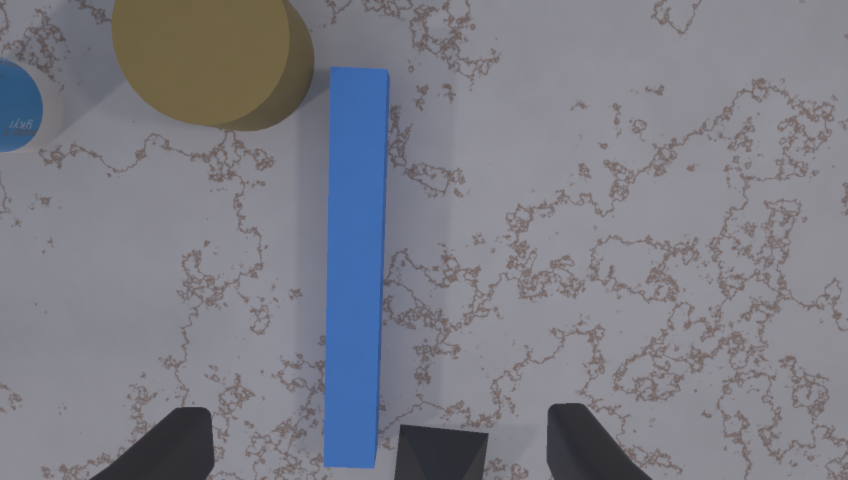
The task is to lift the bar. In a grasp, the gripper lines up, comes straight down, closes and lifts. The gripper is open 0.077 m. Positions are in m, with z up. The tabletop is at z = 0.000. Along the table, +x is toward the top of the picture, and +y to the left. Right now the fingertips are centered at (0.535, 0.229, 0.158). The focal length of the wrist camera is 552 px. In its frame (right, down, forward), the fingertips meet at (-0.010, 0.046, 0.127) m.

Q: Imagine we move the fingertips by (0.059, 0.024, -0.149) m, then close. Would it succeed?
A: Yes

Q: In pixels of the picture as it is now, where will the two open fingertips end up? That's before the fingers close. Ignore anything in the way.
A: (270, 170) and (430, 168)
